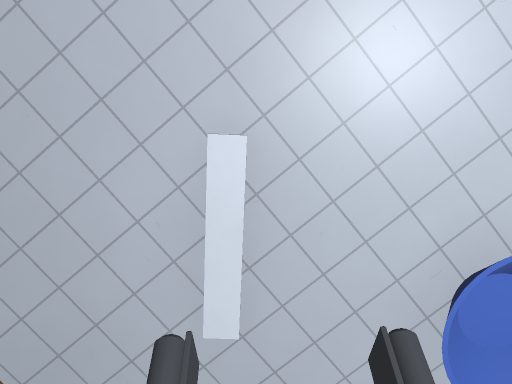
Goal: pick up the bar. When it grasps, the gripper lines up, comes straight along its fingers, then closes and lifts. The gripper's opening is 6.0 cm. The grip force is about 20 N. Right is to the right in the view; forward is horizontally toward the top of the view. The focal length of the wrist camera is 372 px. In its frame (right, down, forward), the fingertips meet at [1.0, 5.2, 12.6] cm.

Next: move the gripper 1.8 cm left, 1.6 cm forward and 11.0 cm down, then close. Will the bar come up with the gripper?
Yes.

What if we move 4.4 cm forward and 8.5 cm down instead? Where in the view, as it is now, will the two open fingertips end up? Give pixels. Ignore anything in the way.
[216, 181] and [326, 179]

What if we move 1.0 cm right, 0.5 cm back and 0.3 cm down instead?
[225, 356] and [397, 352]

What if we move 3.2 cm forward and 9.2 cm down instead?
[217, 201] and [323, 199]

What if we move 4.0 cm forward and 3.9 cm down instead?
[206, 207] and [348, 204]
